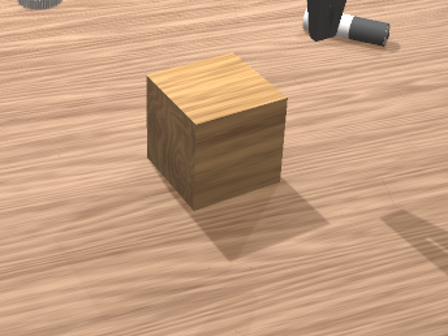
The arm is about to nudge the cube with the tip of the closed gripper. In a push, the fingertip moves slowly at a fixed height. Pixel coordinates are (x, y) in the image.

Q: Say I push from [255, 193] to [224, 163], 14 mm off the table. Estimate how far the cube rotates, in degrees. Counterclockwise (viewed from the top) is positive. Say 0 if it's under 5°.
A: 0
